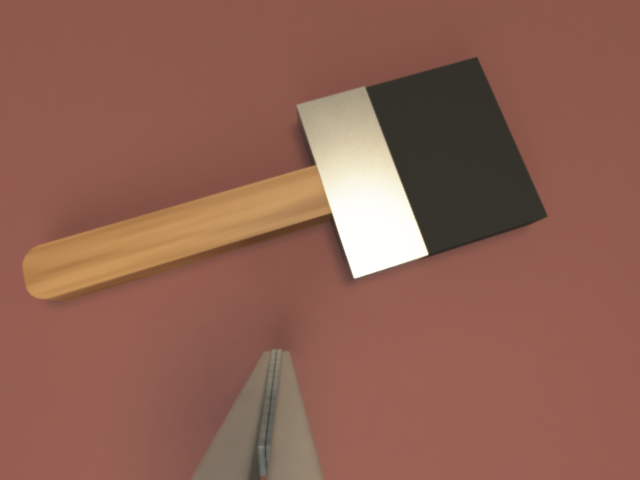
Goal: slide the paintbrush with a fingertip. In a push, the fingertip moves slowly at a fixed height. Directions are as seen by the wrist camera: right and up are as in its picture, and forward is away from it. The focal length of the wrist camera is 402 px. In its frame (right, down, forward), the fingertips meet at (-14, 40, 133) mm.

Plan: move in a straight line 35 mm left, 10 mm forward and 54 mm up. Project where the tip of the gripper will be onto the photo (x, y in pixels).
(181, 201)

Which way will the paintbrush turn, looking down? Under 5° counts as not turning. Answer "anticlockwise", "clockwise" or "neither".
clockwise
